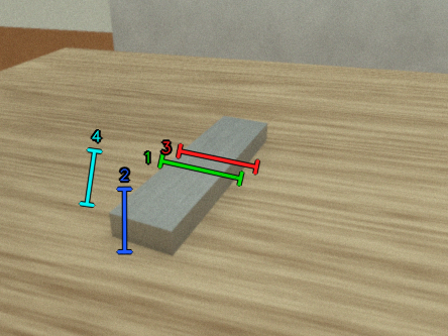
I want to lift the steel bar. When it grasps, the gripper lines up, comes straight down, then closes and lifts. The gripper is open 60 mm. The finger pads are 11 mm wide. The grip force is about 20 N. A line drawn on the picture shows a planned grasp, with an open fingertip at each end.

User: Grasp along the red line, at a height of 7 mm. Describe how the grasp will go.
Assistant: It's held firmly, and lifts cleanly.
